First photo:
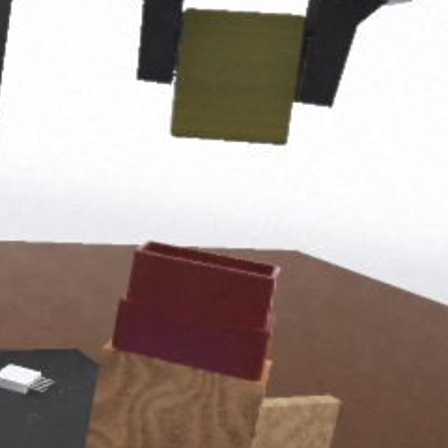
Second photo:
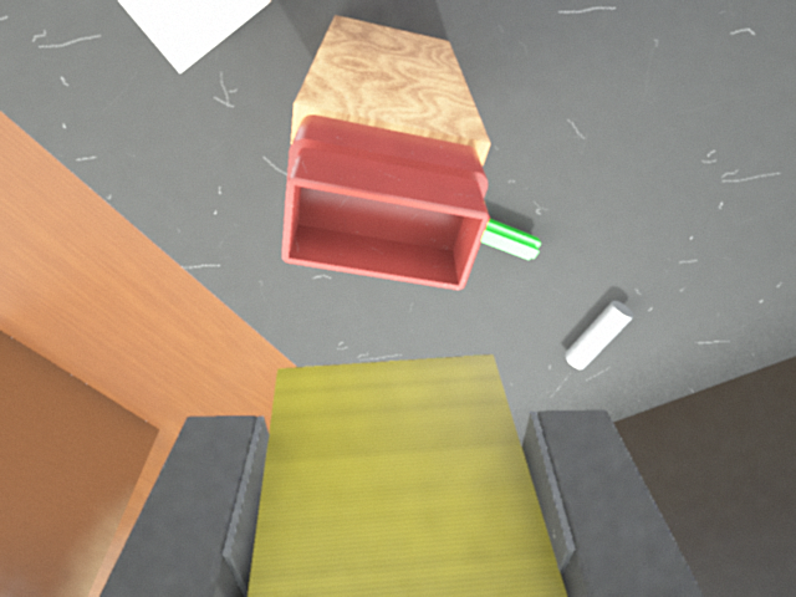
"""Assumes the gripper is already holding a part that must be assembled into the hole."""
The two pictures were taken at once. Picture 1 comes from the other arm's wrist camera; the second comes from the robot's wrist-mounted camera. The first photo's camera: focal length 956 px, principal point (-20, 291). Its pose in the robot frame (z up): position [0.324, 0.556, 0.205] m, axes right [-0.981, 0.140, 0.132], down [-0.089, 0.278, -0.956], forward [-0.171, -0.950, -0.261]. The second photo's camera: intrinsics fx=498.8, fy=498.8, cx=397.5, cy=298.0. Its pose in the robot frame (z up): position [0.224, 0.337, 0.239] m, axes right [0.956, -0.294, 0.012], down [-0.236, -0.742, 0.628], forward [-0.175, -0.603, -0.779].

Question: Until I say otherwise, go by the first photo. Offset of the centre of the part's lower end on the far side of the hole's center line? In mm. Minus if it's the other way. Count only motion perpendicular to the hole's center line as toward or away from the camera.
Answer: 6
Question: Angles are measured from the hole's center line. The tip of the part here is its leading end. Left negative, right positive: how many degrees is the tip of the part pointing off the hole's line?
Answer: 4°
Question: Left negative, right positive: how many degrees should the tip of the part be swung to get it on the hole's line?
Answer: -4°
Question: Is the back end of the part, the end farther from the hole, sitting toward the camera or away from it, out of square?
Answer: Away from it
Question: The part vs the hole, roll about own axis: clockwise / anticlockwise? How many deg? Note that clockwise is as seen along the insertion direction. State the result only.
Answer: Anticlockwise, 12 degrees
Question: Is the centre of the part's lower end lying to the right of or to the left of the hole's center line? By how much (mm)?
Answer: Left, 2 mm
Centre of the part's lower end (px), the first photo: (226, 140)
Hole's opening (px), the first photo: (208, 258)
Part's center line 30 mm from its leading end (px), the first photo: (238, 39)
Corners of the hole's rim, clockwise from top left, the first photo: (139, 250), (150, 241), (275, 266), (271, 276)
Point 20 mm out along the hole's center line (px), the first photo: (220, 194)
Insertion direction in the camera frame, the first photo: [-0.13, 0.96, 0.26]
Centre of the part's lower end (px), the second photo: (387, 383)
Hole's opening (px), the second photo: (383, 239)
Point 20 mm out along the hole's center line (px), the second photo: (381, 296)
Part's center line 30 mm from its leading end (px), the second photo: (403, 572)
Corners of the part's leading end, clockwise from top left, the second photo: (284, 367), (486, 354), (479, 397), (294, 410)
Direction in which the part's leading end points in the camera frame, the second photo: [-0.08, -0.65, 0.75]
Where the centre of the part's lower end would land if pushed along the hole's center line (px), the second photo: (387, 262)
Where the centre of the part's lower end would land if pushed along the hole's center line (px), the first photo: (203, 253)
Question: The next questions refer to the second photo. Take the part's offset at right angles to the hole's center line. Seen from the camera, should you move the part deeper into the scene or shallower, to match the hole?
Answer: Shallower
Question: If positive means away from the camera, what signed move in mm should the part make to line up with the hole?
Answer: -6 mm
